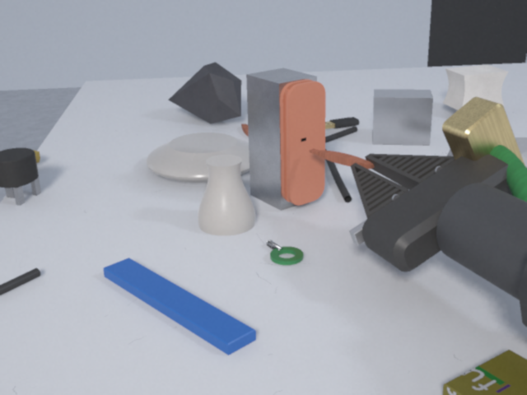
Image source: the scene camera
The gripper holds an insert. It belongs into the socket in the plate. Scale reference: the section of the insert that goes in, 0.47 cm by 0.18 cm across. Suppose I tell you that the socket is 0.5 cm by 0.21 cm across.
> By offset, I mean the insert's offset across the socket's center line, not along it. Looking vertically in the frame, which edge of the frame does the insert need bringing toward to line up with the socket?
The top edge

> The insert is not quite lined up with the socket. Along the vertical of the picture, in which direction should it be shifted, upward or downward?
Upward

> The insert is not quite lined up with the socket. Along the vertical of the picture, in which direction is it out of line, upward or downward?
Downward

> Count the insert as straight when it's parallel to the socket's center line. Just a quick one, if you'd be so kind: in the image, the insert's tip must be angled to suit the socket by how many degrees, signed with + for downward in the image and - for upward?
-5°

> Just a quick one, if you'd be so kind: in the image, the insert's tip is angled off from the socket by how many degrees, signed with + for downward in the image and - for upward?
+5°

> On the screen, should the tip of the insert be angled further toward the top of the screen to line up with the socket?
Yes

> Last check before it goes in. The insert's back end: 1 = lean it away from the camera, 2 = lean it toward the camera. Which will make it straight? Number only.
2

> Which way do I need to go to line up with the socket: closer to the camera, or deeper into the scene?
Closer to the camera.

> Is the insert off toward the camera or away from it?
away

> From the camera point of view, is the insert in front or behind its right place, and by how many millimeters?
Behind, 2.4 mm
